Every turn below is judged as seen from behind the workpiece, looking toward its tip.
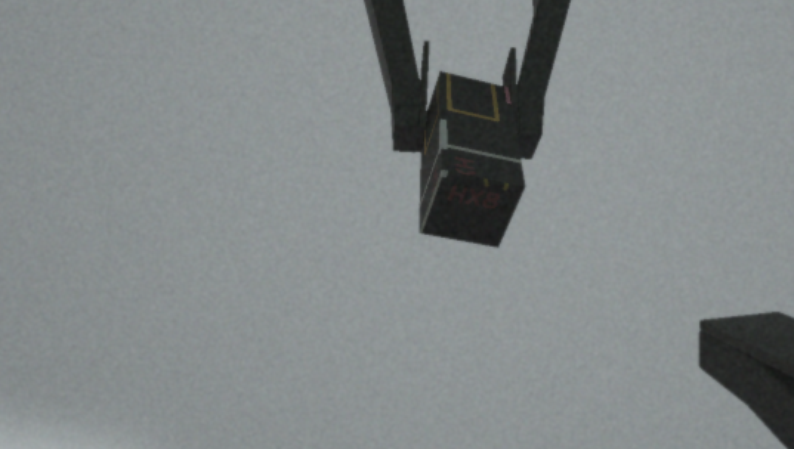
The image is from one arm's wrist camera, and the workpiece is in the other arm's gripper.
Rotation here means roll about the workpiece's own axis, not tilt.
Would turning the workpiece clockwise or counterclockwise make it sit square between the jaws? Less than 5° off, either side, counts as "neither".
clockwise

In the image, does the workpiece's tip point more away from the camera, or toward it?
toward
